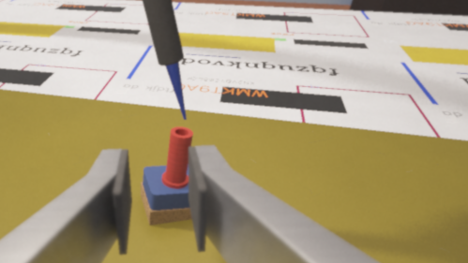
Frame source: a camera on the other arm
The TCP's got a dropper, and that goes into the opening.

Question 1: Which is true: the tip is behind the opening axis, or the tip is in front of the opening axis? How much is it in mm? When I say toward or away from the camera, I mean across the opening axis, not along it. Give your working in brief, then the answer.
Tip at (185, 119), opening at (181, 132)
Gap along the axis ≈ 10.4 mm
Pushed straight in, it lands at (182, 135)
Its miss has a component of 3.5 px toward the viewer
Scale that way ≈ 0.83 px/mm
Offset = 3.5 / 0.83 = 4.2 mm
So: 4.2 mm in front
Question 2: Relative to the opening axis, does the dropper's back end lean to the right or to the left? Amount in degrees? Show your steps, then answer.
Tip at (185, 119)
50 mm back along its center line: (162, 24)
If it were straight, that would be at (198, 22)
The difference has a component of 36.1 px to the left
At about 2.07 px/mm, that's 36.1 / 2.07 = 17.4 mm
Its back end leans asin(17.4 / 50) = 20° that way, so its tip points to the right
So: 20° left
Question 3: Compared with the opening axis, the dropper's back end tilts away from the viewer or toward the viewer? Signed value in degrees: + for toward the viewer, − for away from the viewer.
-5
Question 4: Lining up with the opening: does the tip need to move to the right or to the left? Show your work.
Tip at (185, 119), opening at (181, 132)
Gap along the axis ≈ 10.4 mm
Pushed straight in, it lands at (182, 135)
Its miss has a component of 1.6 px to the right
Scale that way ≈ 1.72 px/mm
Offset = 1.6 / 1.72 = 0.9 mm
So: left
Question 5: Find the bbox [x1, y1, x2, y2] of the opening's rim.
[174, 128, 188, 135]
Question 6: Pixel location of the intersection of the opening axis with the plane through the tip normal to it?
(184, 115)
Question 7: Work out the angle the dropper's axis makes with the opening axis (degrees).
21
